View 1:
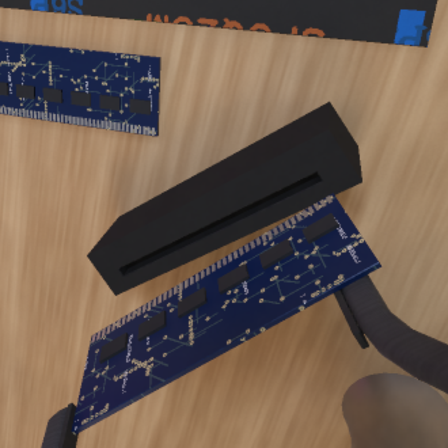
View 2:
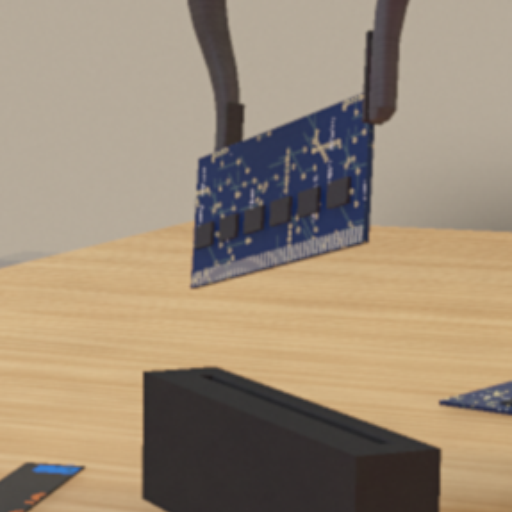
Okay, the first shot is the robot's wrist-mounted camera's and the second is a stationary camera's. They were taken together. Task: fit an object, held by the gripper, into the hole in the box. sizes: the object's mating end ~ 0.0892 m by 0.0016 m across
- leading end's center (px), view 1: [207, 269]
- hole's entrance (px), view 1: [210, 229]
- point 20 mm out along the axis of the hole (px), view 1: [196, 259]
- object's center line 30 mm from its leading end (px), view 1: [214, 340]
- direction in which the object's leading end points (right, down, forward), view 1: [0.01, -0.32, 0.95]
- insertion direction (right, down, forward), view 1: [0.30, -0.30, 0.91]
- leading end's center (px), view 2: [272, 268]
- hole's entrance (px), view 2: [289, 406]
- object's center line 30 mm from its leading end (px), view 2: [279, 146]
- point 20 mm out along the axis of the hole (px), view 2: [290, 323]
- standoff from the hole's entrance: 32.4 mm
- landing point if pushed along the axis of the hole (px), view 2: [270, 400]
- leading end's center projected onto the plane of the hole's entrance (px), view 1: [227, 219]
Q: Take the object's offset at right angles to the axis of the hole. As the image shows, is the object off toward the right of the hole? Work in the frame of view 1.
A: Yes
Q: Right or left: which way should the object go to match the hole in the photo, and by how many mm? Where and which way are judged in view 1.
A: Left, 4.4 mm
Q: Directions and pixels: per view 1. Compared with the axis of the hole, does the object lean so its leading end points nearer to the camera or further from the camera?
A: further
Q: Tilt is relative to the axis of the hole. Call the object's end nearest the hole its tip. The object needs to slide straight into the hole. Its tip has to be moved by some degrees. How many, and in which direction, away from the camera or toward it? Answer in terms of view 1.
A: 6 degrees, toward the camera.
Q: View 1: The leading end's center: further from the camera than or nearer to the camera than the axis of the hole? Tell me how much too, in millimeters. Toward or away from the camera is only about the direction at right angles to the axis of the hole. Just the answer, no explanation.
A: nearer, 7.2 mm
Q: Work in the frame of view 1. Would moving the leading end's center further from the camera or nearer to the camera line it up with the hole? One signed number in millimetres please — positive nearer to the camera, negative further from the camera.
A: -7.2
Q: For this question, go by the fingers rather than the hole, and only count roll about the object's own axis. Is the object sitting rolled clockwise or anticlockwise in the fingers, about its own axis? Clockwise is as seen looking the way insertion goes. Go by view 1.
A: anticlockwise
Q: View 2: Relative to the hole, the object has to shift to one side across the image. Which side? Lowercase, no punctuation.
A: right
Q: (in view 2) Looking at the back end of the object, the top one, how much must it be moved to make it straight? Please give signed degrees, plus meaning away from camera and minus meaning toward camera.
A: -17°
